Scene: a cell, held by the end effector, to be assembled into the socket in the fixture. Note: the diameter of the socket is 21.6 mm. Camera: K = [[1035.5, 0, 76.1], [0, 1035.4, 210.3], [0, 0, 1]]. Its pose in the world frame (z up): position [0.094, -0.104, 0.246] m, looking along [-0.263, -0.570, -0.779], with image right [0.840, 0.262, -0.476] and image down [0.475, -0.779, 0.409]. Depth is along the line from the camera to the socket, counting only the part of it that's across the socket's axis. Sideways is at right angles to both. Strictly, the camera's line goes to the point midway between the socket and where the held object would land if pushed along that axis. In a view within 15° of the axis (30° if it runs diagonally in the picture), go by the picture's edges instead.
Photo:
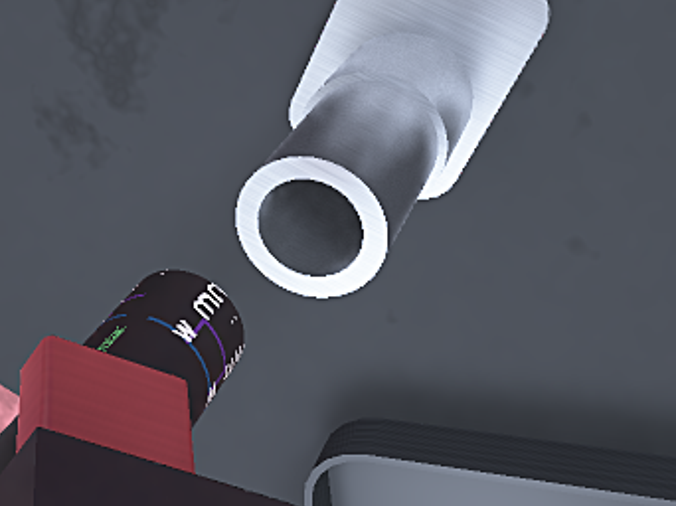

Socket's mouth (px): (309, 228)

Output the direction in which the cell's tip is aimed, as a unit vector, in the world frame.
[0.00, 0.00, -1.00]

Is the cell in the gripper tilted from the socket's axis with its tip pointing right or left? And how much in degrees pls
0.0°

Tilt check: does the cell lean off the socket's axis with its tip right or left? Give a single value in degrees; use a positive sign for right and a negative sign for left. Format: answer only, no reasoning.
0.0
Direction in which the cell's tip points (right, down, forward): [0.48, -0.41, 0.78]
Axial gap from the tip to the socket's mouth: 44 mm

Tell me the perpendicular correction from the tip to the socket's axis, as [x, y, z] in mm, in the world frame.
[7.7, 1.3, 0.0]
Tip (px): (186, 324)
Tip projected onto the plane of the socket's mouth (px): (272, 215)

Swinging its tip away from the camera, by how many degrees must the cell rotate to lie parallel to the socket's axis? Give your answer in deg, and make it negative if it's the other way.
0.0
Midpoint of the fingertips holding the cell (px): (56, 428)
